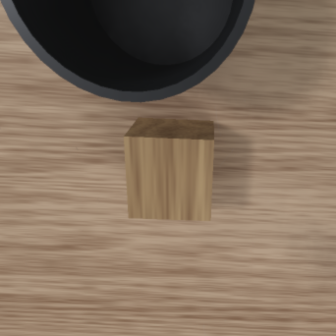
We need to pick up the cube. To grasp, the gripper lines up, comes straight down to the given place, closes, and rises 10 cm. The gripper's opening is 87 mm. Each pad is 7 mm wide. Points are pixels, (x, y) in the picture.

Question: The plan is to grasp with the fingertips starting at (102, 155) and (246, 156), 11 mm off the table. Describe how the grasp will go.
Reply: It's held firmly, and lifts cleanly.
